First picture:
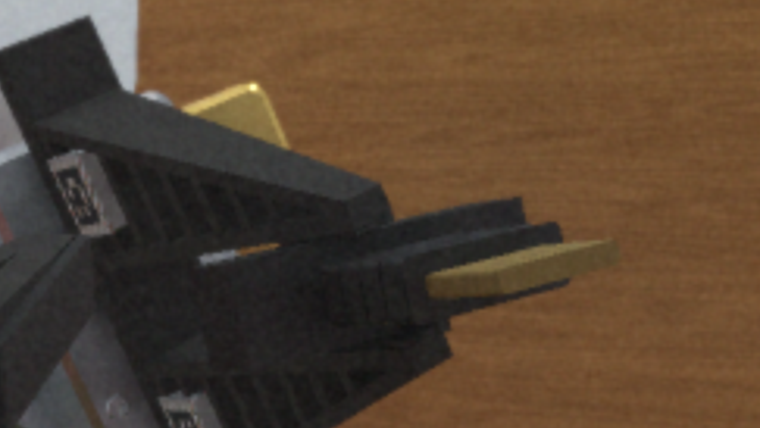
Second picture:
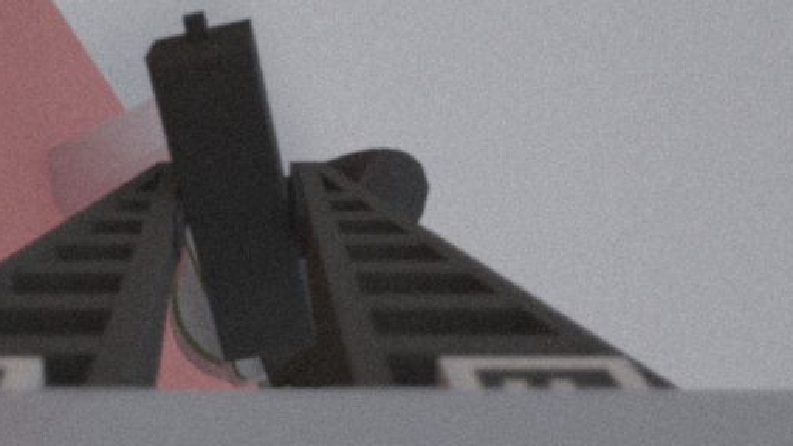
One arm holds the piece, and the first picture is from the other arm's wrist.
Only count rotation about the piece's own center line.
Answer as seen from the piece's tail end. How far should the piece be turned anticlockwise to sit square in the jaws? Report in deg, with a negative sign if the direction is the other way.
-12.7

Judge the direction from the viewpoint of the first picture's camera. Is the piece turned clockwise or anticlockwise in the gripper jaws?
Clockwise

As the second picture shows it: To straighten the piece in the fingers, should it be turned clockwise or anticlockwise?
Clockwise
